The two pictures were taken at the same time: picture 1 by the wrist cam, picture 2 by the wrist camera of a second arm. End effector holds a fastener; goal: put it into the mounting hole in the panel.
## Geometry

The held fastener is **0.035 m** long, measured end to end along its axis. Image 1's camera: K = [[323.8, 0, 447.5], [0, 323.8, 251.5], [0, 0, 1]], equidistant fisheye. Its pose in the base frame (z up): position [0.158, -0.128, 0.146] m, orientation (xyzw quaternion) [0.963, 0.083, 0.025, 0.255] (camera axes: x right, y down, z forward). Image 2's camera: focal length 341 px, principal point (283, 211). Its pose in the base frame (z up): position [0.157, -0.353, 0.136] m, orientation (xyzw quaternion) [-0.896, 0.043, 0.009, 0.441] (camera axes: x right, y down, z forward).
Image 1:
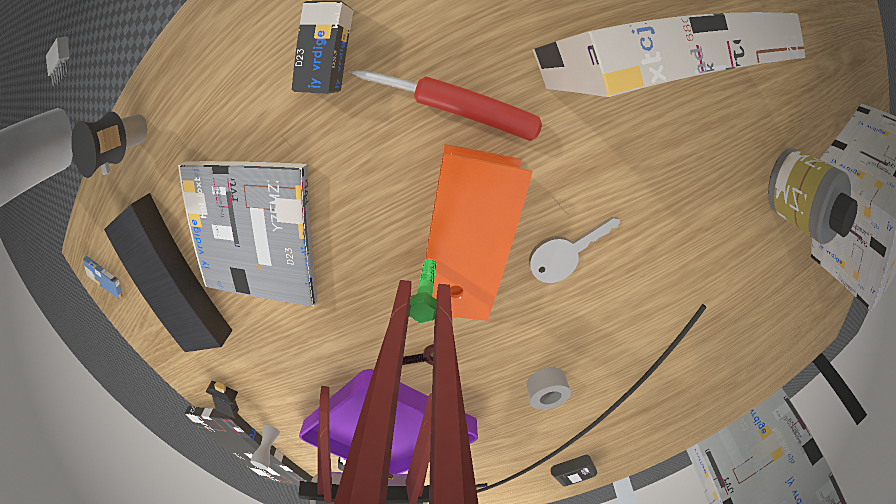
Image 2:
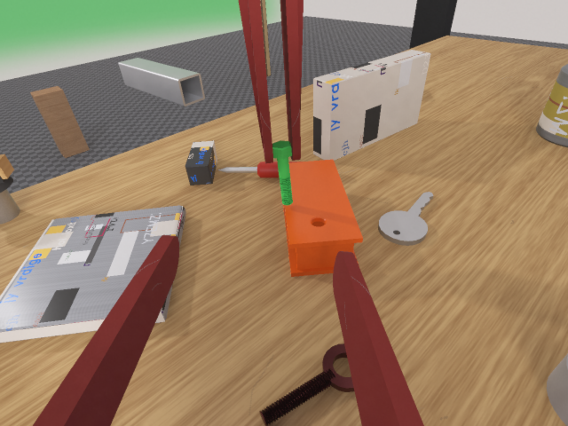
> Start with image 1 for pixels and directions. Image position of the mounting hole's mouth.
(455, 292)
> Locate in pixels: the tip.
(429, 264)
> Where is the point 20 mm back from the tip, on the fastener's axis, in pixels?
(425, 289)
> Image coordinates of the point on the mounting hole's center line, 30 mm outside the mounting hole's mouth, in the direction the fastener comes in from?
(457, 337)
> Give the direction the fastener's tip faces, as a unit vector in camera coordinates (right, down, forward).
[0.03, -0.46, 0.89]
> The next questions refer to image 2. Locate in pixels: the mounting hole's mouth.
(318, 221)
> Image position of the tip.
(287, 202)
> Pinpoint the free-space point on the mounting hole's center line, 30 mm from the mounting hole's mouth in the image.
(318, 171)
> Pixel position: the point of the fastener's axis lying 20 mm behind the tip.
(284, 170)
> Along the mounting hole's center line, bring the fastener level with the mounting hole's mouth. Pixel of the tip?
(287, 206)
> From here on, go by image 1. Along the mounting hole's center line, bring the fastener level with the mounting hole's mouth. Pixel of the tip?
(429, 261)
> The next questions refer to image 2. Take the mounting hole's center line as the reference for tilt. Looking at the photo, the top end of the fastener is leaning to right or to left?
left
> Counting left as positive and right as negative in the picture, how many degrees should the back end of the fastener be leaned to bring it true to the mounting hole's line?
-2.6°
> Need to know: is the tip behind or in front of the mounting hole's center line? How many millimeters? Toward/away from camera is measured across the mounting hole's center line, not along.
Behind, 14 mm
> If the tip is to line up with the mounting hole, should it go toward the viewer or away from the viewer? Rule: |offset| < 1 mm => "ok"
Toward
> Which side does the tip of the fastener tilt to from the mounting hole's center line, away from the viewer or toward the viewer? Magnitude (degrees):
Toward, 1.8°
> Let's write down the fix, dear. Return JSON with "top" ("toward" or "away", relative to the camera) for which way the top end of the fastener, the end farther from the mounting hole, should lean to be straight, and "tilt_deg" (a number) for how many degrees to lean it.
{"top": "toward", "tilt_deg": 1.8}
